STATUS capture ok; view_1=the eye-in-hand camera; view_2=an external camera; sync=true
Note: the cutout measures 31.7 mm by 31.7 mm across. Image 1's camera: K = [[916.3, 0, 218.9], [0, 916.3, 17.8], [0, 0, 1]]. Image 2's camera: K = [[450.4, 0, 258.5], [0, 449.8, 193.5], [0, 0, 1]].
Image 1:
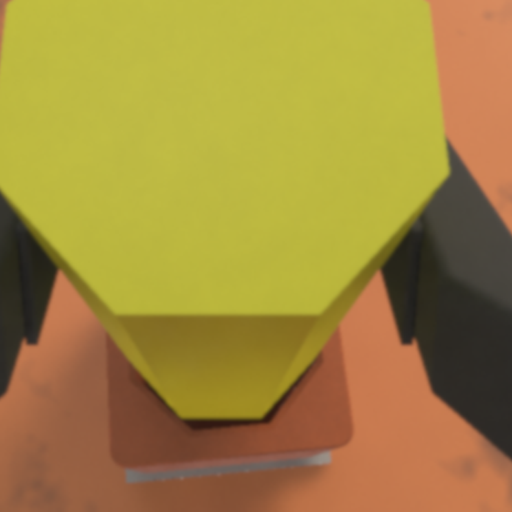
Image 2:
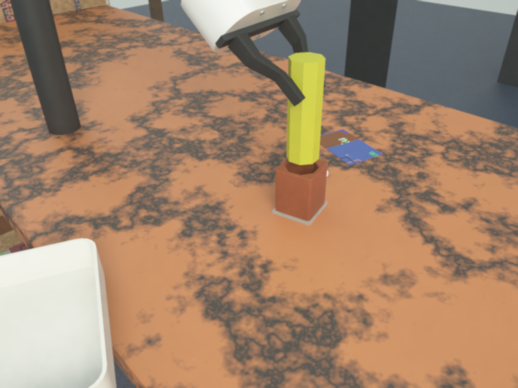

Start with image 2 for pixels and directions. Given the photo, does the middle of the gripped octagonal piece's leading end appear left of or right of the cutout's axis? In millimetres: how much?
Right, 0.4 mm

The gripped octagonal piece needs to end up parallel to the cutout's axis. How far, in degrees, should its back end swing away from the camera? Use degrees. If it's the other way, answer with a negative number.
-1

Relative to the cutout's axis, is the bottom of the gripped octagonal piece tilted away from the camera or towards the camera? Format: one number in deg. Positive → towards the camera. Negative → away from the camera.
1
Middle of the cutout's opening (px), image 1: (223,328)
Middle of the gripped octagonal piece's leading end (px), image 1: (221,318)
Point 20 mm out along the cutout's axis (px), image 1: (224,309)
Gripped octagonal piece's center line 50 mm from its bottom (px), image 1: (220,250)
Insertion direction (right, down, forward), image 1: [-0.01, 0.46, 0.89]
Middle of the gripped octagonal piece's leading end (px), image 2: (302,157)
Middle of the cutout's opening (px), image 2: (301,165)
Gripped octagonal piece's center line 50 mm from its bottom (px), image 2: (304,110)
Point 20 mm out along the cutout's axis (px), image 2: (302,148)
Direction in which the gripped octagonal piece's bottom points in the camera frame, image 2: [0.02, 0.84, 0.55]
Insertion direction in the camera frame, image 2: [0.02, 0.83, 0.56]
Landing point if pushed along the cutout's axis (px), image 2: (302,165)
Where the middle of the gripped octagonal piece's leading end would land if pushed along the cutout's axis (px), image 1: (220,327)

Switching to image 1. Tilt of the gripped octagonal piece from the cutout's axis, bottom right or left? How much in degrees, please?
Right, 1 degree

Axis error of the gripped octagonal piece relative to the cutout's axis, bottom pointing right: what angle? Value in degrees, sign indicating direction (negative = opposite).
1
